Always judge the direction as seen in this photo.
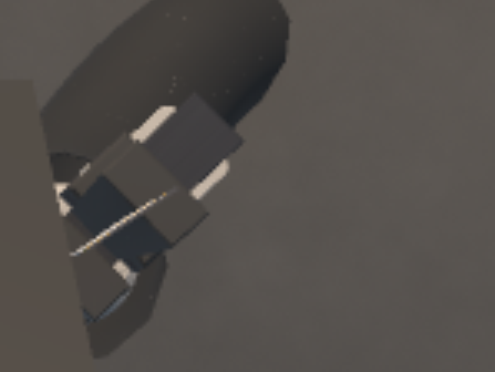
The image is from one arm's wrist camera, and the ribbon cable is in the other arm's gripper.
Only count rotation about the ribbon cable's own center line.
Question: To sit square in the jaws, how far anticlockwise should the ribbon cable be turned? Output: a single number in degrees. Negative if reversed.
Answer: 9
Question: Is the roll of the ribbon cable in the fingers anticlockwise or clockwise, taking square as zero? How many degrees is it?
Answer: clockwise, 9°
